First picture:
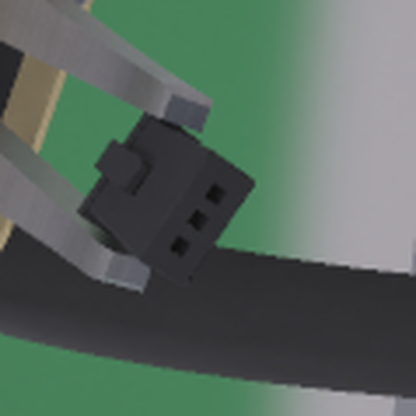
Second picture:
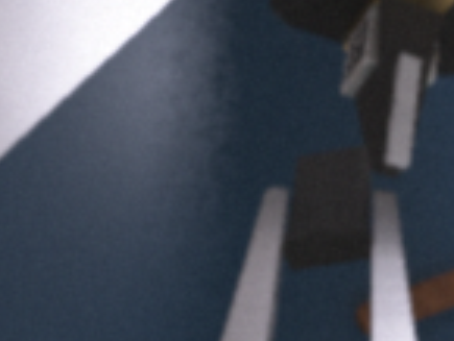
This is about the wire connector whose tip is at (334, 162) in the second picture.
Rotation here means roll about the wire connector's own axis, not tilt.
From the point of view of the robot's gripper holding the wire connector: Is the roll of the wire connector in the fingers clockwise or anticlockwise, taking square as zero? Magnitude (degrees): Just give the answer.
Anticlockwise, 15 degrees
